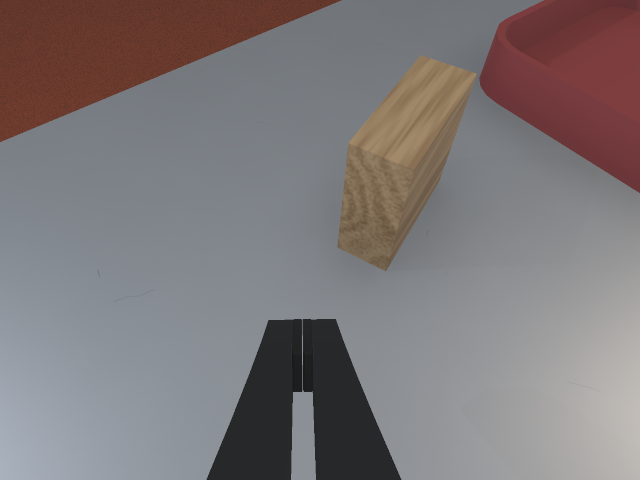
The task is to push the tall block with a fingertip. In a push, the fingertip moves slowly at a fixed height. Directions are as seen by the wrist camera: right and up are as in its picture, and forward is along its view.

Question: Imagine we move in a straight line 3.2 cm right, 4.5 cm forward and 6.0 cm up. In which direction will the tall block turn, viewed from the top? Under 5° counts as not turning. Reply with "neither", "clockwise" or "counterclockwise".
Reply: neither

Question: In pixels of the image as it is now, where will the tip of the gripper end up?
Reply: (391, 151)

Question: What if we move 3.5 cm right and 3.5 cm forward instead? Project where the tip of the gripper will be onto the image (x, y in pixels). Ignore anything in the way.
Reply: (403, 314)

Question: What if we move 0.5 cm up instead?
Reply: (302, 318)
